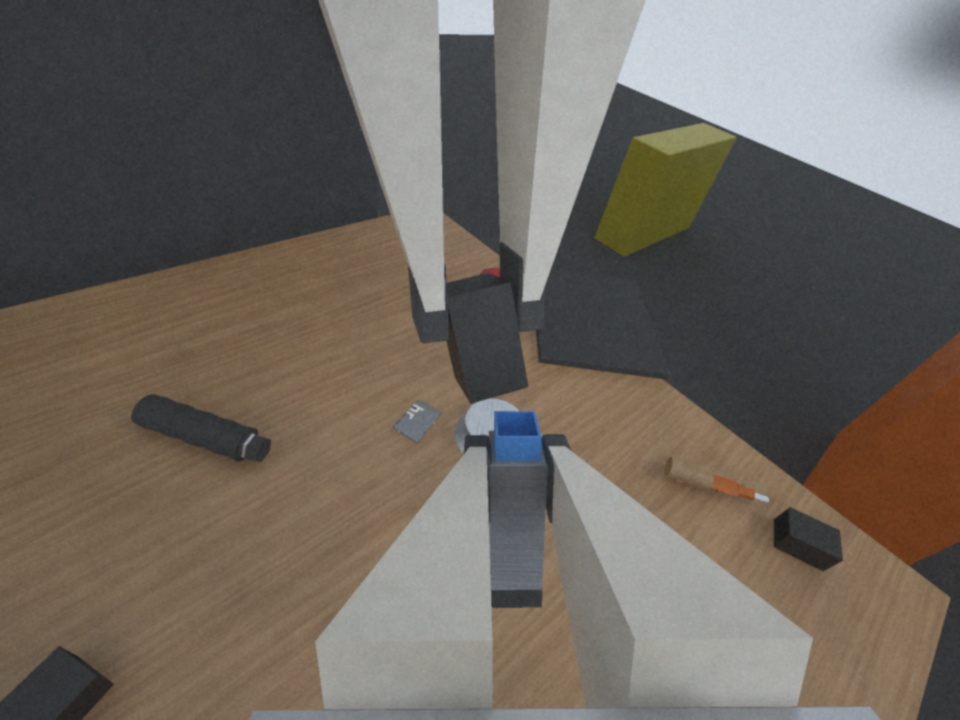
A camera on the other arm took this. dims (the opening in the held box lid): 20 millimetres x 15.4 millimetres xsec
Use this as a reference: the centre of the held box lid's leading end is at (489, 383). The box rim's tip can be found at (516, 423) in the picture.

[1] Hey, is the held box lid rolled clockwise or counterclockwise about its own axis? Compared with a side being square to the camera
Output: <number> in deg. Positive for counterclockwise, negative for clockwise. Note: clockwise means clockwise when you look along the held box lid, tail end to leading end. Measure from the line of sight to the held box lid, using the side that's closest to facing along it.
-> +11
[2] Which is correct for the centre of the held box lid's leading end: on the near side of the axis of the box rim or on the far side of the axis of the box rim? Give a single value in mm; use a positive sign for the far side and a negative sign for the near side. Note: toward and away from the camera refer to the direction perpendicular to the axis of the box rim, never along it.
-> +3.3
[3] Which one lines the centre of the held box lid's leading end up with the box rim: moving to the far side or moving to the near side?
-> near side
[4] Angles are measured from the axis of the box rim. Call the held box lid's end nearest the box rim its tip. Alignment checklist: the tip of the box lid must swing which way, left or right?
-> left
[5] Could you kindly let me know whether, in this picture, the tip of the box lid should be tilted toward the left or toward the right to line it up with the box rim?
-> The tip should be tilted toward the left.
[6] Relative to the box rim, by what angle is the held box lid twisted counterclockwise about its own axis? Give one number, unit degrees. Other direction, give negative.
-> +15
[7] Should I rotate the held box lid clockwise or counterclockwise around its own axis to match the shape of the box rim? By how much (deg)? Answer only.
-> clockwise, 15°
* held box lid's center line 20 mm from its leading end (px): (477, 324)
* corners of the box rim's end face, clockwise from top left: (494, 411), (534, 410), (541, 437), (495, 437)
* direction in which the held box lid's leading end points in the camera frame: [0.19, 0.92, 0.34]
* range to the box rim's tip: 15.2 cm
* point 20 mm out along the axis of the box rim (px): (517, 365)
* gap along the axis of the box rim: 12.8 mm
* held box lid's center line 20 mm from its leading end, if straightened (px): (489, 323)
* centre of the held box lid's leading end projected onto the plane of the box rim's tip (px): (489, 418)
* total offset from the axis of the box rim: 9.4 mm
